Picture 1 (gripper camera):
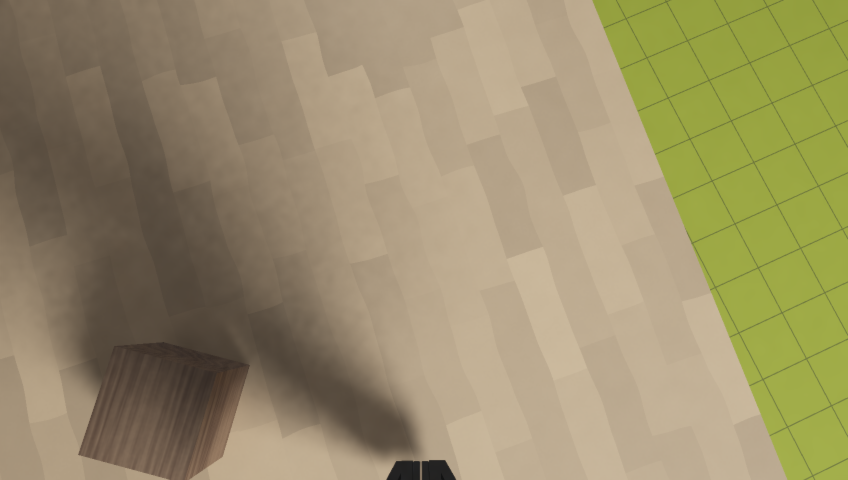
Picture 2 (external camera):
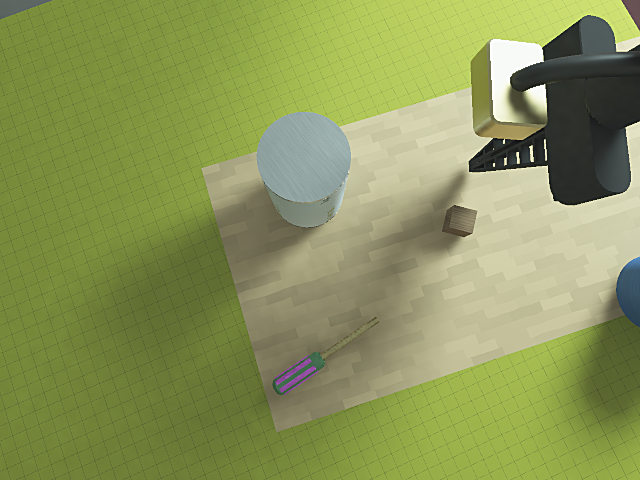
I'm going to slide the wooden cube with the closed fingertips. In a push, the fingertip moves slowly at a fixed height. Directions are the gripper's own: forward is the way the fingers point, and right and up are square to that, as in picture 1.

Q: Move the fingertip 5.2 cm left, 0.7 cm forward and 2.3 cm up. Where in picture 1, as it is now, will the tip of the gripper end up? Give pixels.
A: [205, 378]

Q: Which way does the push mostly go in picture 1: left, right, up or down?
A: left

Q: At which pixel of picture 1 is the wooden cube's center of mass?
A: [172, 405]

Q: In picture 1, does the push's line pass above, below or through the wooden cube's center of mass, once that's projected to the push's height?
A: Above it

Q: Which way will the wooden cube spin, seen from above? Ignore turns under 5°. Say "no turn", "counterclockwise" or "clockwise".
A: counterclockwise

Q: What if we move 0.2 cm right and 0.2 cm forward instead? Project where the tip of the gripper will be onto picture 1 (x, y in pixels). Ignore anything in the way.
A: [430, 472]

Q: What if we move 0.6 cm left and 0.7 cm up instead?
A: [394, 447]
